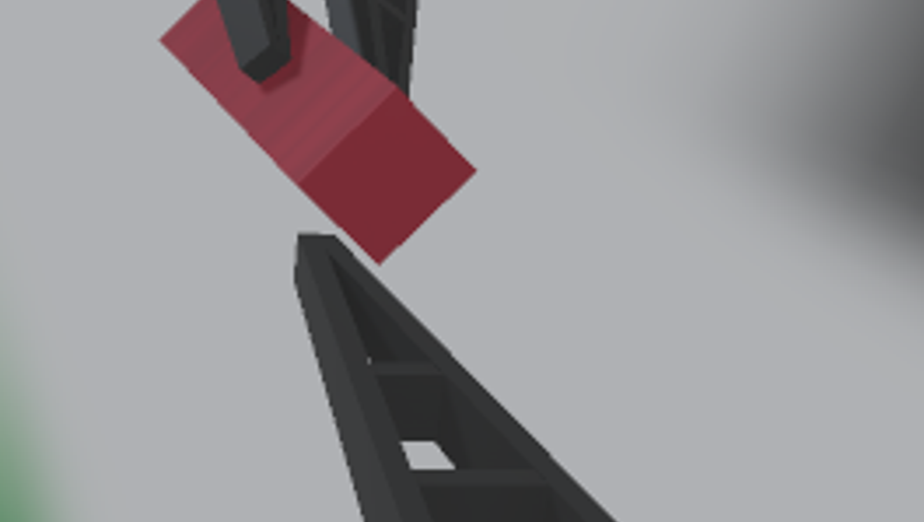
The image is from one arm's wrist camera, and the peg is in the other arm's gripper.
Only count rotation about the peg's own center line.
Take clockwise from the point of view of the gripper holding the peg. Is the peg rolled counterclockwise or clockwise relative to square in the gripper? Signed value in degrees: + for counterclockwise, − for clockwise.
8
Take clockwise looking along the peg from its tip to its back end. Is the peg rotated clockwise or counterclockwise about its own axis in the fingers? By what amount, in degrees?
8 degrees clockwise
